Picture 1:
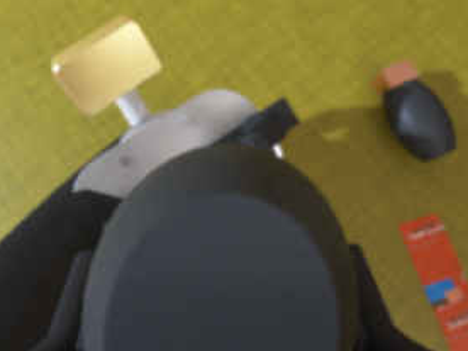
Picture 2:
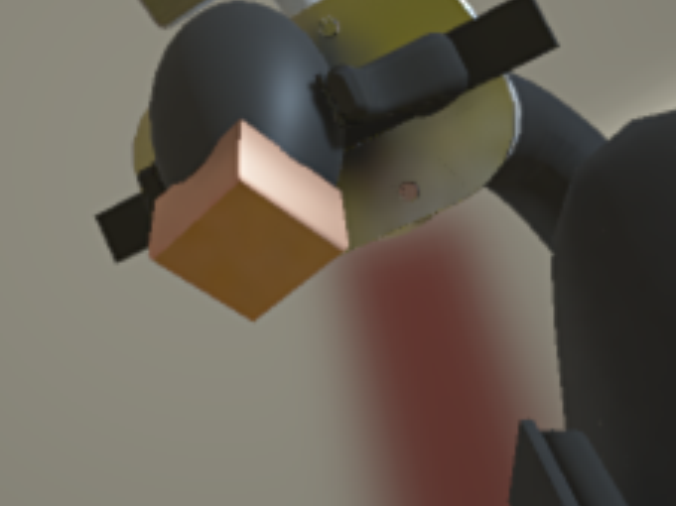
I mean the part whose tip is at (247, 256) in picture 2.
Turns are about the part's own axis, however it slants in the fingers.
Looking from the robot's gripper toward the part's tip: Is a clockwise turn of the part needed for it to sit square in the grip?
no

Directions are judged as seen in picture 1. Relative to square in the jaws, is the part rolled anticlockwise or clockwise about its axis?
clockwise

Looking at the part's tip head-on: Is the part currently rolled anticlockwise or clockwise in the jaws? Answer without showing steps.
anticlockwise

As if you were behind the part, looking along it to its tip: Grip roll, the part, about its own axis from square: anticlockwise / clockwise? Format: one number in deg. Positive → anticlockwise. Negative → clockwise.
-17
